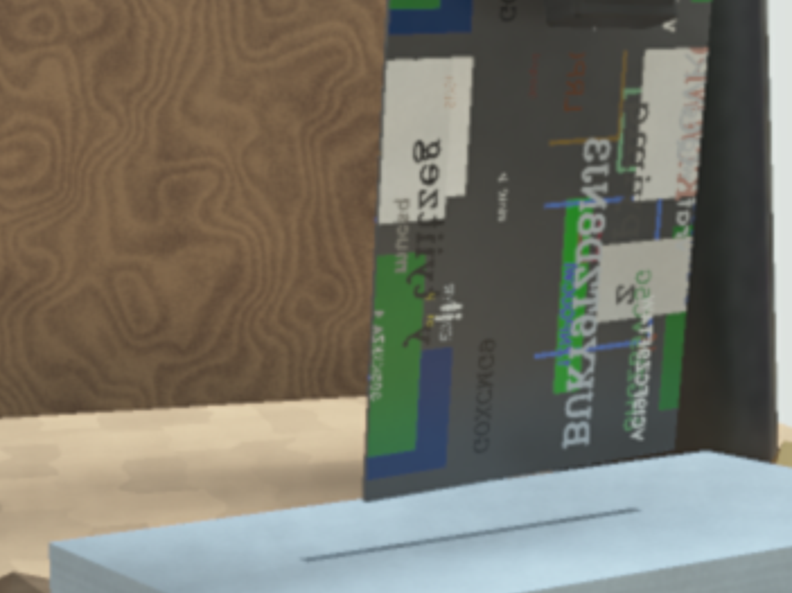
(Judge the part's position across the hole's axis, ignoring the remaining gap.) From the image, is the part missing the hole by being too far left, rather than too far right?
No
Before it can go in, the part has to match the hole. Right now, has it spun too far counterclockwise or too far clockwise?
counterclockwise
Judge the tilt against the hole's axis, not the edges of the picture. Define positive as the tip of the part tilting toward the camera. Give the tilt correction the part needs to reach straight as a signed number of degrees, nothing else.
10
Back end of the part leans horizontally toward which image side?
Right
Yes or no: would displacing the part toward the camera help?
Yes
